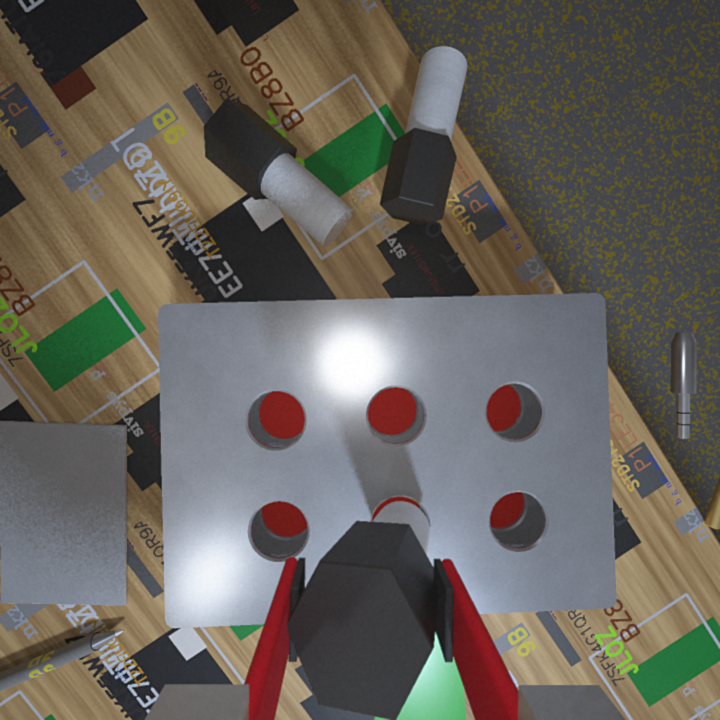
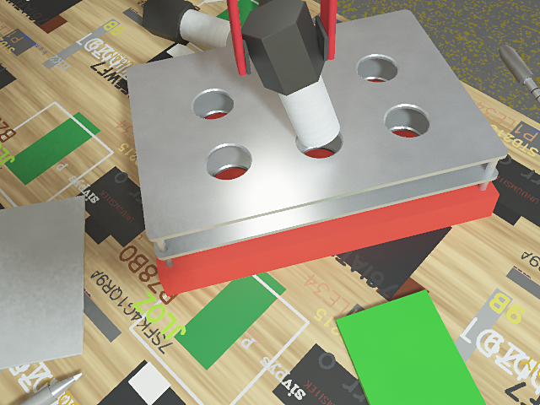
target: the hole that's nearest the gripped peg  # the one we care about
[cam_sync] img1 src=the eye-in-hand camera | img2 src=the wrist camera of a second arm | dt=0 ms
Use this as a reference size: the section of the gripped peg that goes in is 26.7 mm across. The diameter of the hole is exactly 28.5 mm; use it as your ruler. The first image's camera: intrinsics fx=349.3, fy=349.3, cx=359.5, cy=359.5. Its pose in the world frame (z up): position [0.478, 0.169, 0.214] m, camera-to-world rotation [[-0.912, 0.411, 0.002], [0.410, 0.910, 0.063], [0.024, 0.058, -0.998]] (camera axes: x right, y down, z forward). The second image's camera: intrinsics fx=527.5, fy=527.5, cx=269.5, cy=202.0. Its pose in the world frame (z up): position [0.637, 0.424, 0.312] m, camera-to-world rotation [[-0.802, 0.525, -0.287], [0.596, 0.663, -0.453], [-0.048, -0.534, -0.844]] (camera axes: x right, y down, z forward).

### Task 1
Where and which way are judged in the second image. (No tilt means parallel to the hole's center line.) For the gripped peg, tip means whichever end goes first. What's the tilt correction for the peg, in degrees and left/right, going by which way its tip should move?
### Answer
18° left
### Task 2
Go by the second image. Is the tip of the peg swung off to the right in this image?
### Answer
Yes.
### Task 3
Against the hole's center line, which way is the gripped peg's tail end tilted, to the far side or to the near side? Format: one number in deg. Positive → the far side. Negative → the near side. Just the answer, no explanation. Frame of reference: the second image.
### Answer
4
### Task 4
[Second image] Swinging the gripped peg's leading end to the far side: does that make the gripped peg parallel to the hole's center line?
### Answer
Yes
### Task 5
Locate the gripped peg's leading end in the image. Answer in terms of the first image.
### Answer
[402, 530]
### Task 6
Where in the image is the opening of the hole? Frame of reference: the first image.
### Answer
[399, 526]
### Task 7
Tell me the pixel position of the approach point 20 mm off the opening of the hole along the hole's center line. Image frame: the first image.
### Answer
[405, 547]
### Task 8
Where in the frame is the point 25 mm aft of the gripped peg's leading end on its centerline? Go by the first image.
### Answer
[393, 549]
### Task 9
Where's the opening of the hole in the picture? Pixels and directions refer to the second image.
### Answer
[319, 140]
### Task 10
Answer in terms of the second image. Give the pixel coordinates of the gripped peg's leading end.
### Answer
[319, 131]
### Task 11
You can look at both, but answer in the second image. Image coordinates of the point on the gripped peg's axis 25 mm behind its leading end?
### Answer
[307, 102]
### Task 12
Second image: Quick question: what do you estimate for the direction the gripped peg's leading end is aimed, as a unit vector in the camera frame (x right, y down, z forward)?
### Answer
[0.36, 0.62, 0.70]
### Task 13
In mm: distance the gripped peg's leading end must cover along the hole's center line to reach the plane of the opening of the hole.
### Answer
7 mm
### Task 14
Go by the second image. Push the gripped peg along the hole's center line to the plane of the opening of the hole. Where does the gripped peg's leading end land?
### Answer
[319, 139]
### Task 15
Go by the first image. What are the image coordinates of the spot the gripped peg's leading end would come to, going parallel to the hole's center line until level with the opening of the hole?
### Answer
[400, 524]
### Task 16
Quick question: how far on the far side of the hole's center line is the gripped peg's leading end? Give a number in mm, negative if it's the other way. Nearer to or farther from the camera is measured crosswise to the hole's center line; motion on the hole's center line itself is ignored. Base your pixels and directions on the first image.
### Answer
-1
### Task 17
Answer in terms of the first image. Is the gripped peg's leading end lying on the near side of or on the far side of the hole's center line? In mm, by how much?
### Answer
1 mm to the near side
